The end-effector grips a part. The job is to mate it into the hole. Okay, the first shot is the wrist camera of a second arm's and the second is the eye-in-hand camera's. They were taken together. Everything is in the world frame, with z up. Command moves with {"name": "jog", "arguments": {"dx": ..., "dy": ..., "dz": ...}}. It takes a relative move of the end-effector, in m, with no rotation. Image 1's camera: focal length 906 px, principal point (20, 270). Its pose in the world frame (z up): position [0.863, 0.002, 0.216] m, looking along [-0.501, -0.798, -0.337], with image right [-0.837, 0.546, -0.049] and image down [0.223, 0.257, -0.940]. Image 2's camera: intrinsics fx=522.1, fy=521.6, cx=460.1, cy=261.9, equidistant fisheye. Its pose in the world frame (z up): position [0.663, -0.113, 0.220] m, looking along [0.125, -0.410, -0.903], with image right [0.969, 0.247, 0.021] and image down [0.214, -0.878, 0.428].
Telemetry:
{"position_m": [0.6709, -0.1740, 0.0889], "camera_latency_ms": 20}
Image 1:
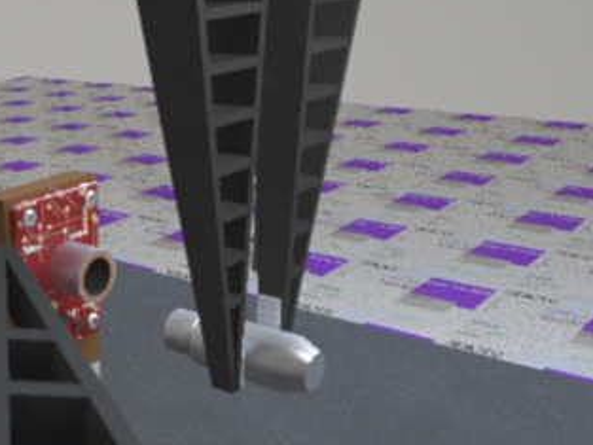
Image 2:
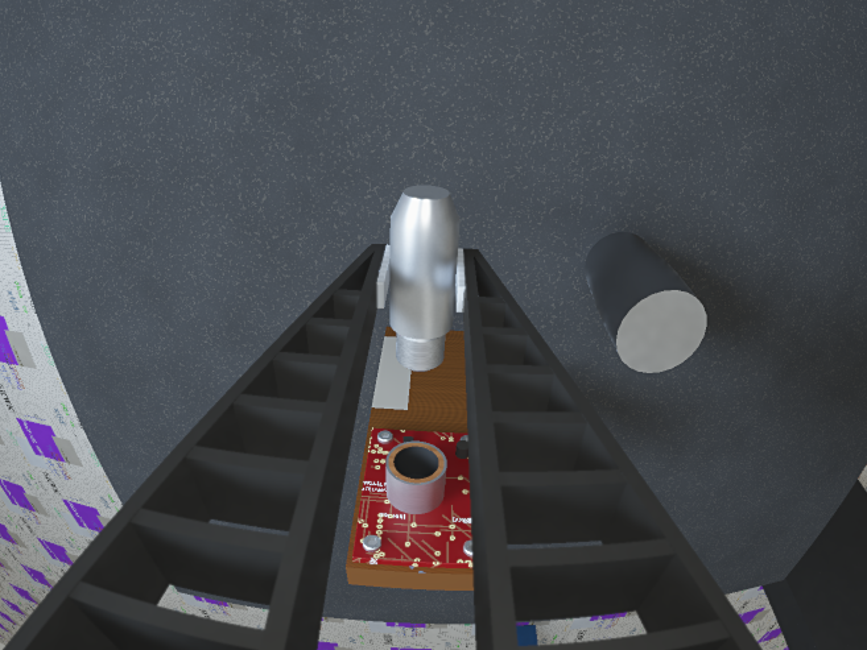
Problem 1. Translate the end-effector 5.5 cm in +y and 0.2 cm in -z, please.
{"name": "jog", "arguments": {"dx": 0.0000, "dy": 0.0550, "dz": -0.0020}}

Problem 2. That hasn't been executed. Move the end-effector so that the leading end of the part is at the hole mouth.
{"name": "jog", "arguments": {"dx": 0.0058, "dy": -0.0317, "dz": 0.0106}}
